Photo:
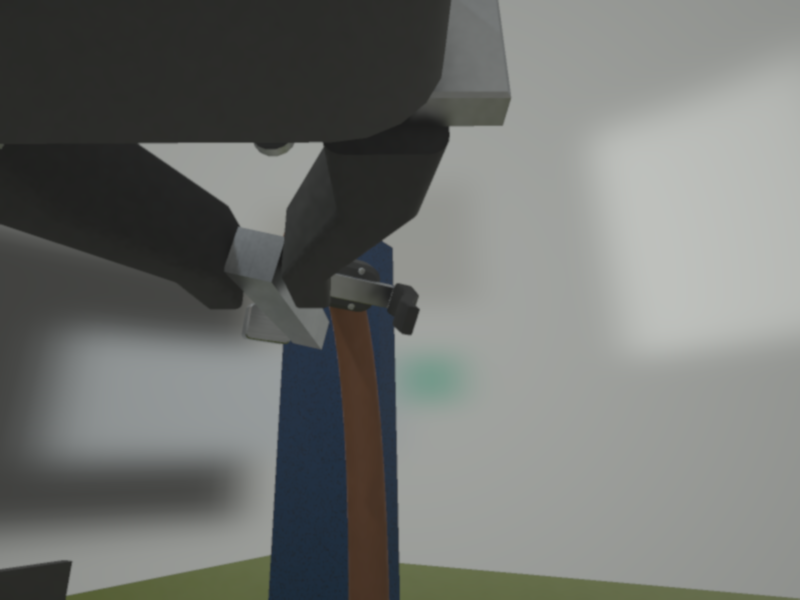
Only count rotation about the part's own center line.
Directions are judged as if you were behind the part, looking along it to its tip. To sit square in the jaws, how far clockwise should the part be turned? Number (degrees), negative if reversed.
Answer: -14
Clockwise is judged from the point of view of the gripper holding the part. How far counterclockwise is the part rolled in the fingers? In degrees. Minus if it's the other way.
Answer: -14
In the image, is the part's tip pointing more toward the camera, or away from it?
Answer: Away
